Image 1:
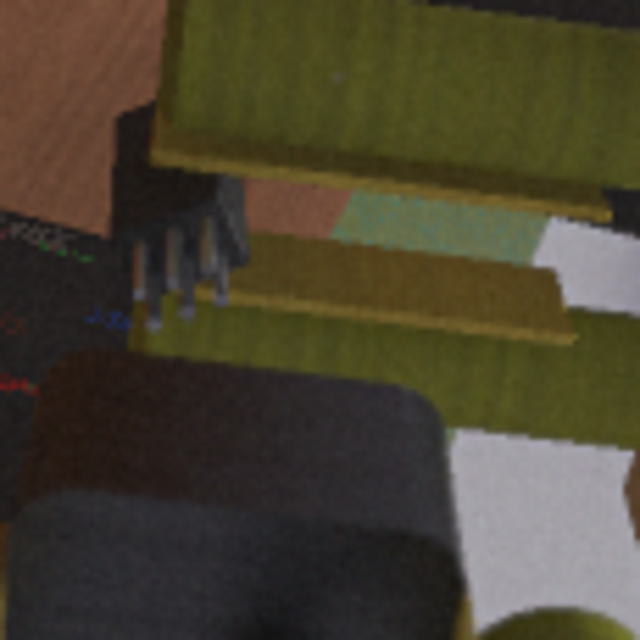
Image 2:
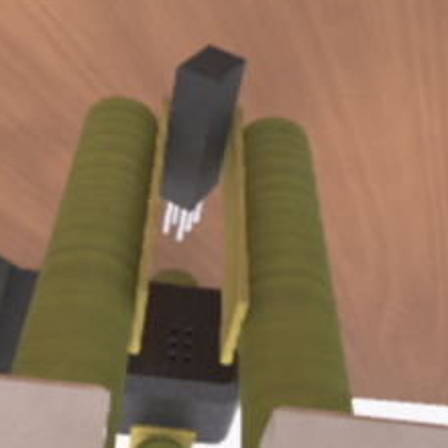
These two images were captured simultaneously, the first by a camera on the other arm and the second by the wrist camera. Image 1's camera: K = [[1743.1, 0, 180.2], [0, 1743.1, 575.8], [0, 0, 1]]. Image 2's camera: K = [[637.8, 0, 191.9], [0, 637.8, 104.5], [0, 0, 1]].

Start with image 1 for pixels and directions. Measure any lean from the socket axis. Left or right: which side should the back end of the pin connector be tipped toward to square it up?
Right

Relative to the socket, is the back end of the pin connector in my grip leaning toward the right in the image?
No

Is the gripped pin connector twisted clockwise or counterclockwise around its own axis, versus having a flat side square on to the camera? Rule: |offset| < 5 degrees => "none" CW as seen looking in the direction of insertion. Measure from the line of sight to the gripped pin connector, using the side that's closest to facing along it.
Clockwise

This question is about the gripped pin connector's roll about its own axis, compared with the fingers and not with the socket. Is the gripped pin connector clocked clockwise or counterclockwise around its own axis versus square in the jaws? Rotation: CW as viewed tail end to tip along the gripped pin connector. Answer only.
Clockwise

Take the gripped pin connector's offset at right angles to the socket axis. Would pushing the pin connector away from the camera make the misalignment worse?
No

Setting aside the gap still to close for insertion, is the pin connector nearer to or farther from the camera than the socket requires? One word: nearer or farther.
nearer

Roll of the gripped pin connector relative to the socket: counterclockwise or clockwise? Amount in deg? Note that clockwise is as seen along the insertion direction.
Clockwise, 29 degrees

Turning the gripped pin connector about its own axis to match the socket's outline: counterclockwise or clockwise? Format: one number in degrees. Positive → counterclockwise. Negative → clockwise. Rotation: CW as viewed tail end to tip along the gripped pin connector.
29

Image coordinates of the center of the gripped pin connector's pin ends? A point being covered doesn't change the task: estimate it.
(181, 297)

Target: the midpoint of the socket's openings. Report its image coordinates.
(268, 532)

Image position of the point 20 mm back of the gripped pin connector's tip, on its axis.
(178, 179)

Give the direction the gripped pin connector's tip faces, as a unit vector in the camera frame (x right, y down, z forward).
[0.01, 0.59, -0.81]

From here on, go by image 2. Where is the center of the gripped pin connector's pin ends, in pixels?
(180, 225)

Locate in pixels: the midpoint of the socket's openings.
(181, 344)

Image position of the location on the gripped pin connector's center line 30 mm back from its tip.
(212, 63)

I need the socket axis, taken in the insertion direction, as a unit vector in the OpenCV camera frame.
[-0.13, 0.80, 0.59]

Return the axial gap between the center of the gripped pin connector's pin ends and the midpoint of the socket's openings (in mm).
22 mm

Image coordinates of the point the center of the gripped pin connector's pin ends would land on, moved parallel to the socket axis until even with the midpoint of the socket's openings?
(165, 309)

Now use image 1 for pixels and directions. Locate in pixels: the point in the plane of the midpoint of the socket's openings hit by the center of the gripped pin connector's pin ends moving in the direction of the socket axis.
(164, 475)
